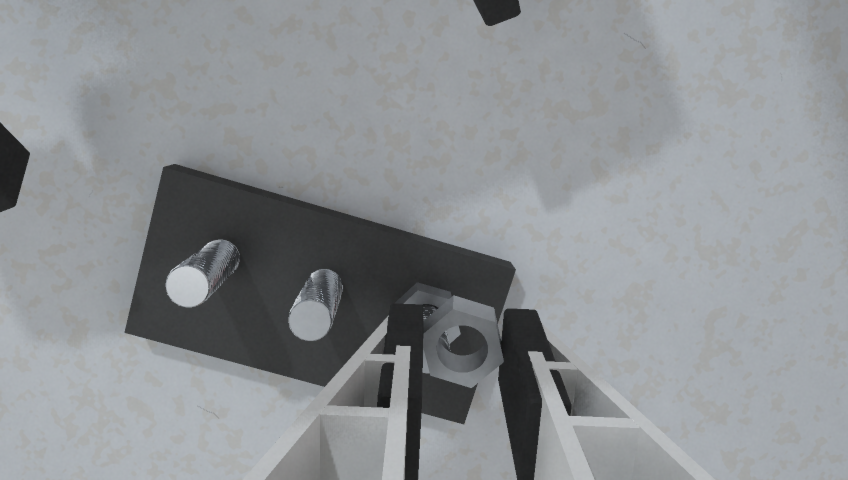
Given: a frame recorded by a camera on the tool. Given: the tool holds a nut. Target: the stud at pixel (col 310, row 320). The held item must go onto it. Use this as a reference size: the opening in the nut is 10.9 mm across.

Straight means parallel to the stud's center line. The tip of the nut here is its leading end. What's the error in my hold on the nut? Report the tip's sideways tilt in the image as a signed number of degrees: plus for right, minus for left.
5°
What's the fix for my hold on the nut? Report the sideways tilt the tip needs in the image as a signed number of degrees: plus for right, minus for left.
-5°
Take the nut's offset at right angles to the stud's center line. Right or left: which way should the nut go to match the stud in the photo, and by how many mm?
Left, 34.0 mm
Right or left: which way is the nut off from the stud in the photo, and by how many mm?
Right, 34.0 mm
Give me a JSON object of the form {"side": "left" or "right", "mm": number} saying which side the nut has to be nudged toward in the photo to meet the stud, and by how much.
{"side": "left", "mm": 34.0}
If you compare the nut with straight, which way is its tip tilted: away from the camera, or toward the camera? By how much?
Toward the camera, 5 degrees
